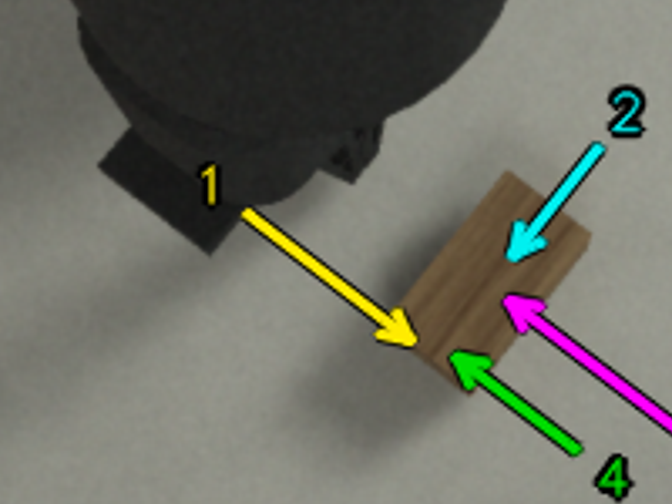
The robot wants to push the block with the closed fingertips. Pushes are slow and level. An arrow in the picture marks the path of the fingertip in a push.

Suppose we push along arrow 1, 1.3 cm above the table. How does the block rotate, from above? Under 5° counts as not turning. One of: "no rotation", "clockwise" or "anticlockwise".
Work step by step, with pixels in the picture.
The push goes from (247, 213) to (409, 339).
In the picture, it goes mostly right.
The center of mass is at (488, 284).
The push's line passes below the center of mass.
Pushing right, below the center of mass, turns it counterclockwise.
Answer: anticlockwise
